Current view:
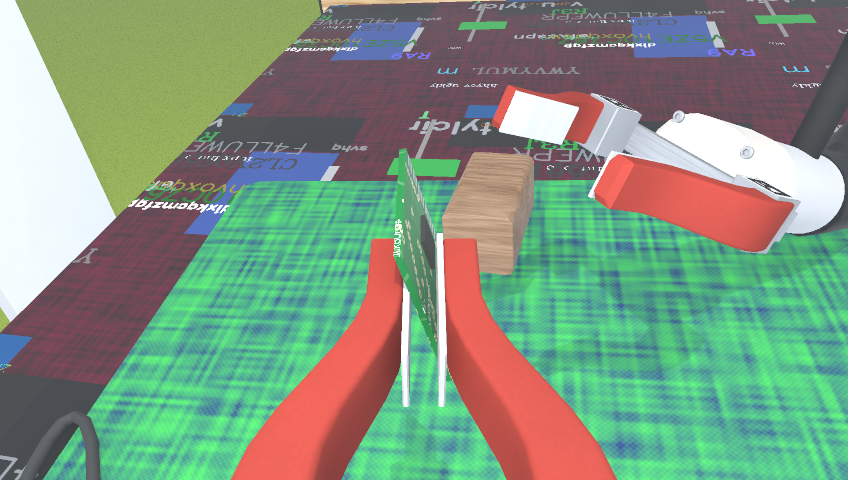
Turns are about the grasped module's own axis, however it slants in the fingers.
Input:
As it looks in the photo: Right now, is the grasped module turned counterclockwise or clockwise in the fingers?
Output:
counterclockwise
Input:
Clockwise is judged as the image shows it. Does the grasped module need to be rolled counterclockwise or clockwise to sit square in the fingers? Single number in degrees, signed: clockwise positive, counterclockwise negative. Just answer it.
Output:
15.8
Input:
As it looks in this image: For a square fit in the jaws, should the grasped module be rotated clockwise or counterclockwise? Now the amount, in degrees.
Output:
clockwise, 15.8°
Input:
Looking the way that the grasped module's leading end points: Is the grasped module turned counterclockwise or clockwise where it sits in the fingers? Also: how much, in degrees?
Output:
counterclockwise, 15.8°
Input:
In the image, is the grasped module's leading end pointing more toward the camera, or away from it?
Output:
away
